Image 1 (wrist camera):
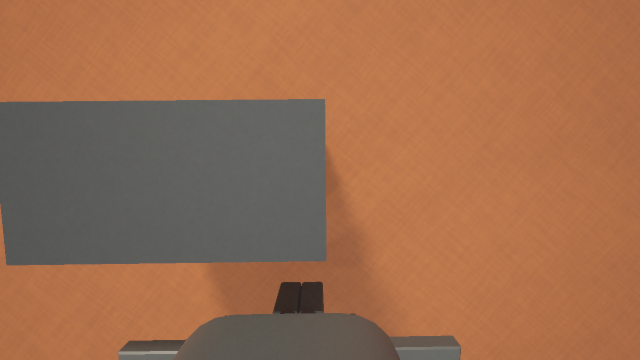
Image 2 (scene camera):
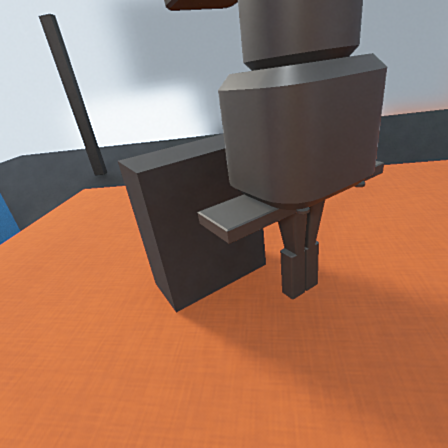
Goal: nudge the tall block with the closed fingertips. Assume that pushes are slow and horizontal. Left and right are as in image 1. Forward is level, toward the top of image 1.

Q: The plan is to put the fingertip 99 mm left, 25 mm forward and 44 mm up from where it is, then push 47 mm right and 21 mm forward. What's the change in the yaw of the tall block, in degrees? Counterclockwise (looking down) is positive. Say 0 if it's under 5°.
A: 0
